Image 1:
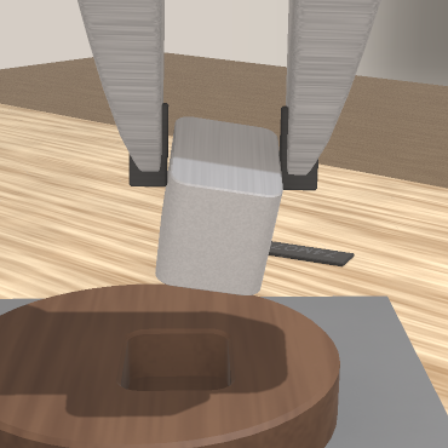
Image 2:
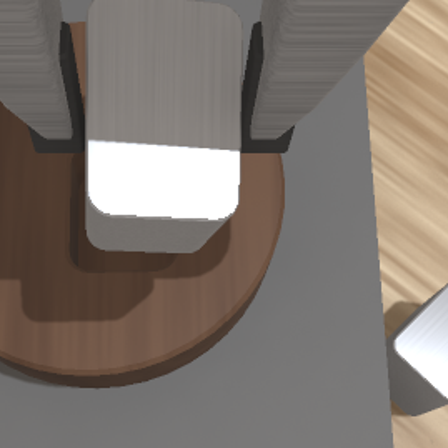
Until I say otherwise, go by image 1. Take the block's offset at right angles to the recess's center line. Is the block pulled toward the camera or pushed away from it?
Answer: pulled
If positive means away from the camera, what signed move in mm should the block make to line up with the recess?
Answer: +15 mm
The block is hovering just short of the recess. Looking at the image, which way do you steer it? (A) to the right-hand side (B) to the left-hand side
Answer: B
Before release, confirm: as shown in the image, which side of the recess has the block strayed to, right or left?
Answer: Right
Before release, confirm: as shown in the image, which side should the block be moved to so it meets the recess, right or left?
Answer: Left
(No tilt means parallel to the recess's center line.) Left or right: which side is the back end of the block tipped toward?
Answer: Right
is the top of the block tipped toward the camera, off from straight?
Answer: yes
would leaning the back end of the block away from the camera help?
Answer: yes
